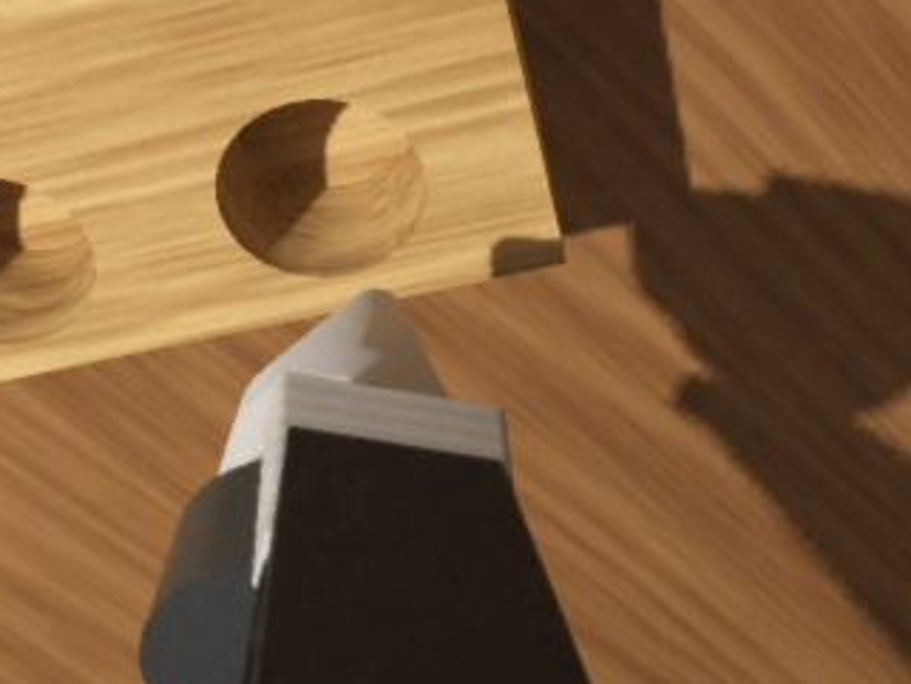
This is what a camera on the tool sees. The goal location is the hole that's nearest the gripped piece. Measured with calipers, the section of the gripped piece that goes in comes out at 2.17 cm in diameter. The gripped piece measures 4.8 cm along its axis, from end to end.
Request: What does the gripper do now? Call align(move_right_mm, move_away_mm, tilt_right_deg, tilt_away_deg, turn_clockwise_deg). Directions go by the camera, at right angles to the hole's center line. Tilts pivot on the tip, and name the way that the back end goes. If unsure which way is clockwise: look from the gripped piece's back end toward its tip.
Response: align(-6.5, 2.1, 8, -1, 0)
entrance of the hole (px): x=320, y=191
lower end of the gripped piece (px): x=376, y=308
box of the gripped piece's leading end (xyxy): [351, 288, 402, 328]
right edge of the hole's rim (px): x=426, y=193
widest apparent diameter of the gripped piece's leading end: 51 px
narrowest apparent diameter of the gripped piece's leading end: 40 px
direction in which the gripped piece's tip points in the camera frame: [0.14, -0.55, 0.82]
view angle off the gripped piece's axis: 38.9°
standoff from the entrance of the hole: 26 mm
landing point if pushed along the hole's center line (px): x=375, y=177
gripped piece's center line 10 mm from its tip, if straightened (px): x=377, y=369
